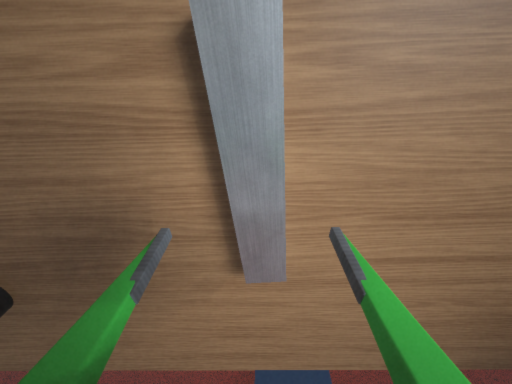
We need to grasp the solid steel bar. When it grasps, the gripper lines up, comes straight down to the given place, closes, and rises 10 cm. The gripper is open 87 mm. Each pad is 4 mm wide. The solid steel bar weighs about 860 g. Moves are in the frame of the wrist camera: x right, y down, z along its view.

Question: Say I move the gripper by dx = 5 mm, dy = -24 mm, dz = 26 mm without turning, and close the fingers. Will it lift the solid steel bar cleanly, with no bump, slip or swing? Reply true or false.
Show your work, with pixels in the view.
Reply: Open fingertips: [195, 189] and [321, 188]
Their height above the table: 8 mm
Way in: clear.
The fingers overlap it by 7 mm from their tips.
Width at the pads: 37 mm
Once gripped, the pads press on it about 5° from head-on.
Weight: about 860 g
Center of mass: [256, 189], 1 mm horizontally from the middle of where it's gripped
The pads can hold that.
Answer: true

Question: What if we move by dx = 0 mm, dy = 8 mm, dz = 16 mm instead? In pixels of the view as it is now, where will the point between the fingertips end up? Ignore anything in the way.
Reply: [250, 239]

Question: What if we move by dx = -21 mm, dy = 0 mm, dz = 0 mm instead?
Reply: [211, 231]

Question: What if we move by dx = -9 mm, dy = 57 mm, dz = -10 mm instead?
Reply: [231, 350]

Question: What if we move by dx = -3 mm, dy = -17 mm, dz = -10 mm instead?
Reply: [244, 201]

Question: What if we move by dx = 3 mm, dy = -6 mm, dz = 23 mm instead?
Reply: [255, 215]
